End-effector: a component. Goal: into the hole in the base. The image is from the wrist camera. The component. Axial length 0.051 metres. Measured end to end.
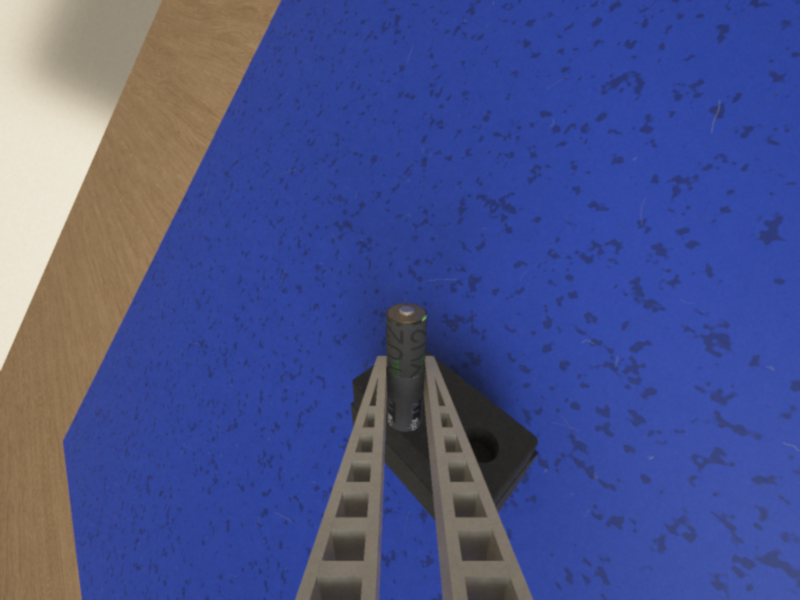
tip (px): (404, 417)
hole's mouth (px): (480, 444)
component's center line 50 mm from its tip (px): (406, 312)
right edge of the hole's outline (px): (498, 449)
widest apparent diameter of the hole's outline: 40 px
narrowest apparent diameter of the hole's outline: 33 px
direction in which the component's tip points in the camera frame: [0.00, 0.89, 0.45]
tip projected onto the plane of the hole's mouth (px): (403, 431)
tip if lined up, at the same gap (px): (484, 430)
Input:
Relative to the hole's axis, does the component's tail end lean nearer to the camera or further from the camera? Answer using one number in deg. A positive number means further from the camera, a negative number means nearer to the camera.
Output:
11
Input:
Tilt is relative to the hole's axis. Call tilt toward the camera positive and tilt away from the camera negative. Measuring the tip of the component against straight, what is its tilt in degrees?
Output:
+11°
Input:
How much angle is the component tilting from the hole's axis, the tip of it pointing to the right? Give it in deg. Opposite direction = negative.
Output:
5
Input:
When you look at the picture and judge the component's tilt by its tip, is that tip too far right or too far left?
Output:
The tip is too far right.
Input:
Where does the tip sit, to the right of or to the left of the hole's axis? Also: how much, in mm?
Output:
left, 32 mm
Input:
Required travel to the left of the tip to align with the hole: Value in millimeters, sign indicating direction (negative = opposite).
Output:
-32
